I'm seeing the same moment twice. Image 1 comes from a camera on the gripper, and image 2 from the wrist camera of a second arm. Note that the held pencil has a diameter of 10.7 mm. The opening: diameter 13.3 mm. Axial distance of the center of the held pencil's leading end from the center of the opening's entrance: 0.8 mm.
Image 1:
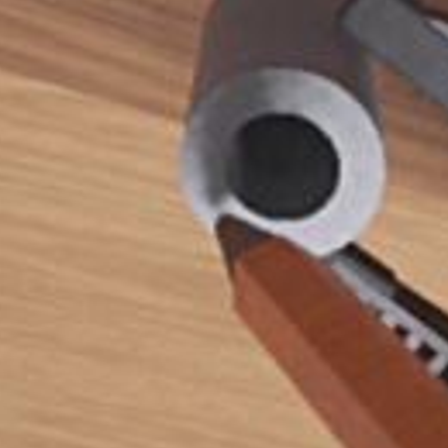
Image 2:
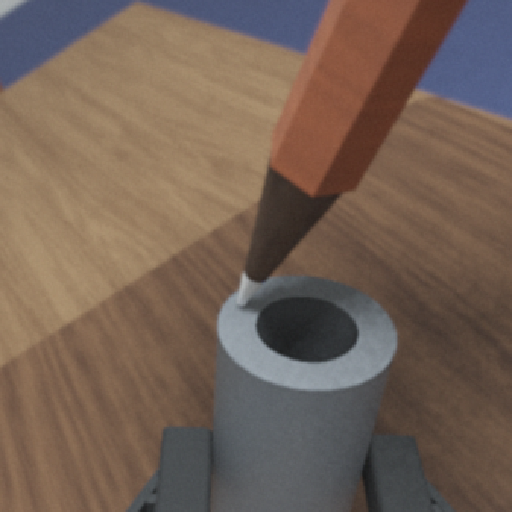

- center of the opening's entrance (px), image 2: (307, 328)
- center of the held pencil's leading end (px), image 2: (240, 302)
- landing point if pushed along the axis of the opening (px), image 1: (213, 207)
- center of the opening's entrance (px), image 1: (282, 168)
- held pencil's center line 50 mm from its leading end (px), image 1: (364, 381)
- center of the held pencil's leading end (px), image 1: (212, 210)
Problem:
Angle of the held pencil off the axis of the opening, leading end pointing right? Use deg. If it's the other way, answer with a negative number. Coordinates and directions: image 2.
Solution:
-16.1
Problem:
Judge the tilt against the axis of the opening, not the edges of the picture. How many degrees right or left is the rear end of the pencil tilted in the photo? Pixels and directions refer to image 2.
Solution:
16.1° right.
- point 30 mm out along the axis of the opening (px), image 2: (344, 94)
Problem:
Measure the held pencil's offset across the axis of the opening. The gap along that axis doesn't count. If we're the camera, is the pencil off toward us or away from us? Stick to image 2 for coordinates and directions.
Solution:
away from us
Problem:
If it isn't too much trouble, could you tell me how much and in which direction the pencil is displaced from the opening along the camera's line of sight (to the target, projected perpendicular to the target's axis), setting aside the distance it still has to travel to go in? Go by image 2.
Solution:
2.7 mm away from the camera
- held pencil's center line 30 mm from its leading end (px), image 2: (337, 115)
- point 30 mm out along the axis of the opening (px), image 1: (276, 286)
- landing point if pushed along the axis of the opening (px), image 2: (240, 307)
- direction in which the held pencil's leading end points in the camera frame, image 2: [-0.29, 0.49, 0.82]
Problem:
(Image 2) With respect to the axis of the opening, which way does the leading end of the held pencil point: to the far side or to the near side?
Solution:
far side
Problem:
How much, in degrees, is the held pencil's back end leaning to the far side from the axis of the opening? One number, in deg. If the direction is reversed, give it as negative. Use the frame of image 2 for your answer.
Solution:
-11.1
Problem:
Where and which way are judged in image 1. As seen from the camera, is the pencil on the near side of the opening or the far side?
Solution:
far
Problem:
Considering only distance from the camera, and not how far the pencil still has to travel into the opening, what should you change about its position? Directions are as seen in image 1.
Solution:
Move it closer to the camera
